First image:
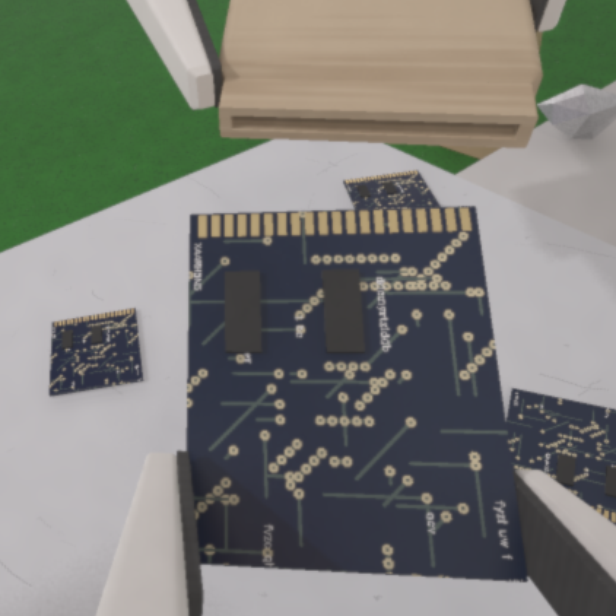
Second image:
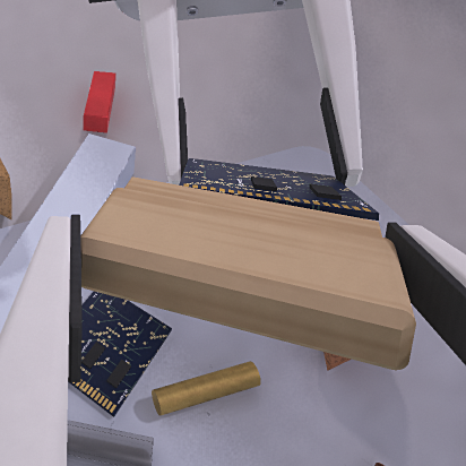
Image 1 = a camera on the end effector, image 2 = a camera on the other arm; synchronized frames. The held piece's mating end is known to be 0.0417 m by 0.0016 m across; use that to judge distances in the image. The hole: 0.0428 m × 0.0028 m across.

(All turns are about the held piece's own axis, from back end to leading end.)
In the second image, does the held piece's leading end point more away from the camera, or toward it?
Toward

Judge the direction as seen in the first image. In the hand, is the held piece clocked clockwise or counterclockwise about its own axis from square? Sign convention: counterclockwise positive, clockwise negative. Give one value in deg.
10

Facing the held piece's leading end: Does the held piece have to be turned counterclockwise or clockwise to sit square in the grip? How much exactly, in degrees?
10 degrees counterclockwise
